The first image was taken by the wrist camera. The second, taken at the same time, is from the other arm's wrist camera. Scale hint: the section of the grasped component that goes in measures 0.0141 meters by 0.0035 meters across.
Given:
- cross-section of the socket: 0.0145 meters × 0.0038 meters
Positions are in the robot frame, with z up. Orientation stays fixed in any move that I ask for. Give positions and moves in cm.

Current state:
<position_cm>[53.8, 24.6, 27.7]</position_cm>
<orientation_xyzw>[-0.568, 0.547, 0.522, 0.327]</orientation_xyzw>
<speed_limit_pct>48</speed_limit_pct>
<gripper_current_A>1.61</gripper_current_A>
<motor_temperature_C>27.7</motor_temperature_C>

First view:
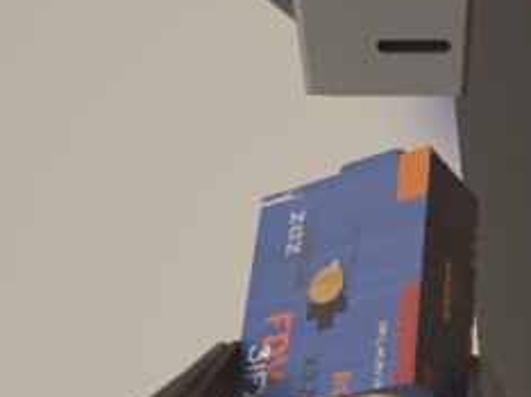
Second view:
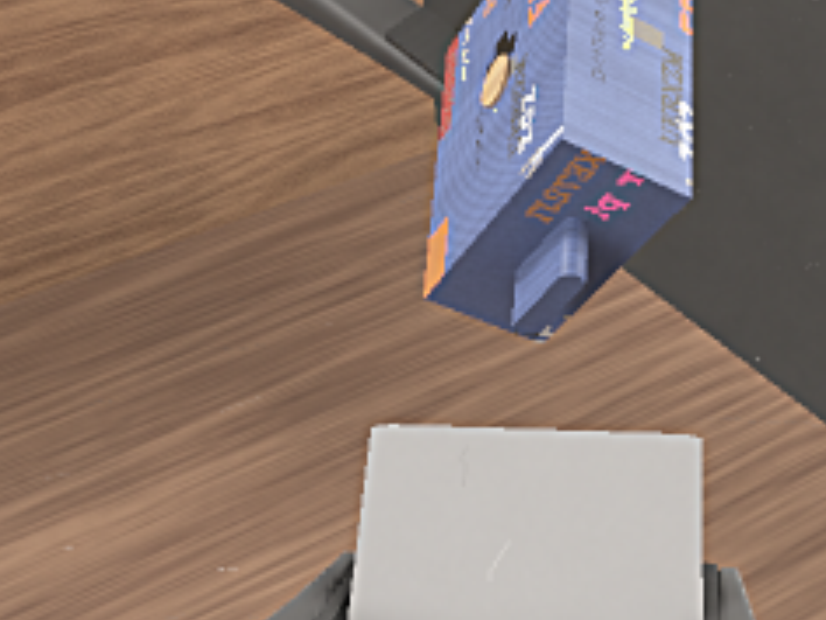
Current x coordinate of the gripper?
53.8
